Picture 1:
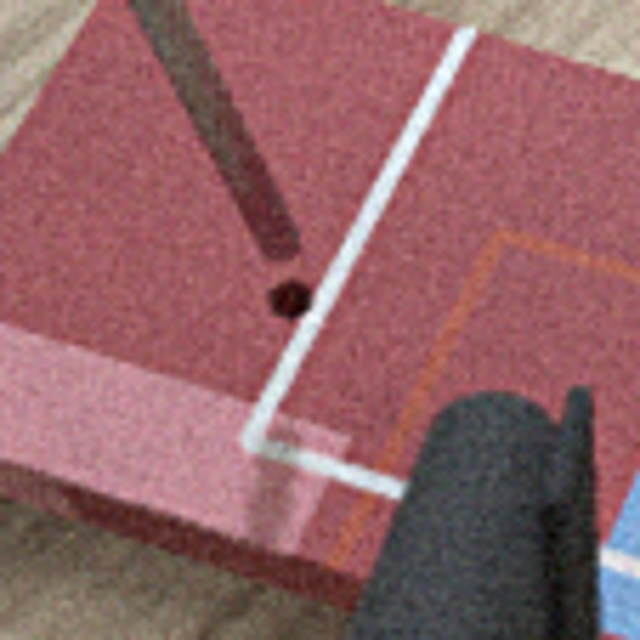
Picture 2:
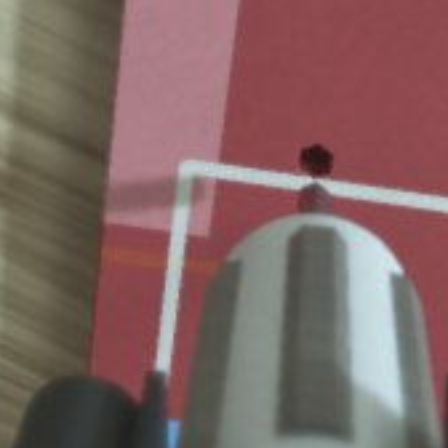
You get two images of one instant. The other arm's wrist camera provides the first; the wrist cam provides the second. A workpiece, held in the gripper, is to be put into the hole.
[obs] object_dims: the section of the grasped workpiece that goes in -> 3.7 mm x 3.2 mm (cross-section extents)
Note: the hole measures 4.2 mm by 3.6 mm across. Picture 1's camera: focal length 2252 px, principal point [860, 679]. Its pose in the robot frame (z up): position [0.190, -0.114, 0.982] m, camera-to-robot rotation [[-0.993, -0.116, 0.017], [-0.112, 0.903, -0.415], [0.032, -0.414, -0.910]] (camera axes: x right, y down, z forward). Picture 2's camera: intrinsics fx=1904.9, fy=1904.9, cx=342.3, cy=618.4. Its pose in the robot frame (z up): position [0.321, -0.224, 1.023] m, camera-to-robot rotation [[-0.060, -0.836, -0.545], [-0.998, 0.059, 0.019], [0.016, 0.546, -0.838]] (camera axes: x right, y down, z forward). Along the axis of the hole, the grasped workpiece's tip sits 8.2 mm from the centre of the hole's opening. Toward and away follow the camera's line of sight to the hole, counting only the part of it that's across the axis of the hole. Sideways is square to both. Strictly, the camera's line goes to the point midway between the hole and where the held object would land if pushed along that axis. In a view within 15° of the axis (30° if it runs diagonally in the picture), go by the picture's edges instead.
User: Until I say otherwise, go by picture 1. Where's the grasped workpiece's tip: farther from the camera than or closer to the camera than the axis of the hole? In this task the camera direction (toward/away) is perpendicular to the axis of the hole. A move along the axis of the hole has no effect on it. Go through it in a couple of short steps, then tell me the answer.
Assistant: Picture 1: tip at [283, 248], hole at [290, 300]
Picture 2: tip at [313, 197], hole at [314, 162]
Let g be the gap along the axis, d the offset away from picture 1's camera, and s the offset to the right in picture 1
s ≈ 0.8 mm
In picture 1 it looks 4.3 mm out along the axis: 0.58 g + 0.81 d = 4.3
In picture 2 it looks 3.8 mm out along the axis: 0.34 g - 0.49 d + 0.81 s = 3.8
Solving: g = 8.3 mm, d = -0.7 mm
Answer: closer

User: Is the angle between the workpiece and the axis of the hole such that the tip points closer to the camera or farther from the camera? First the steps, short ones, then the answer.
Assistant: If it were straight, the workpiece would be seen about 37° from end-on
It's seen about 40° from end-on
Its rear end leans 40 - 37 = 3° farther from the camera, so its tip points closer to the camera
Answer: closer

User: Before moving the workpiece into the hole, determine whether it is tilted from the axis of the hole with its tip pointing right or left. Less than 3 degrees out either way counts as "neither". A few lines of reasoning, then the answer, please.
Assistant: Tip at [283, 248]
20 mm back along its center line: [202, 91]
If it were straight, that would be at [230, 93]
The difference has a component of 25.6 px left
At about 13.39 px/mm, that's 25.6 / 13.39 = 1.9 mm
Its rear end leans asin(1.9 / 20) = 5° that way, so its tip points right
Answer: right

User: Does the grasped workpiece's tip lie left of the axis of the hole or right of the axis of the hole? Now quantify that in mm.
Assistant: right, 0.8 mm
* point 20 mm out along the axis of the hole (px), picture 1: [241, 157]
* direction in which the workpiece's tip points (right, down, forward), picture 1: [0.07, 0.42, 0.90]
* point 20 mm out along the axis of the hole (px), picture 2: [315, 228]
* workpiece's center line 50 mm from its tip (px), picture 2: [310, 346]
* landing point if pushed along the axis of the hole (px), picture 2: [313, 171]
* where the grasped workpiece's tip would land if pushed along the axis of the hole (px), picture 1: [302, 303]

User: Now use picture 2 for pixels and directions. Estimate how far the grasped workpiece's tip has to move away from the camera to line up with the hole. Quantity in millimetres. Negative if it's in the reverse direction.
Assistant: -1.1

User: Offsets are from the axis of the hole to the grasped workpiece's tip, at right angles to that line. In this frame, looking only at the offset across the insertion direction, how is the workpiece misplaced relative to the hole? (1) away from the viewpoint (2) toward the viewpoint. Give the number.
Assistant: 1
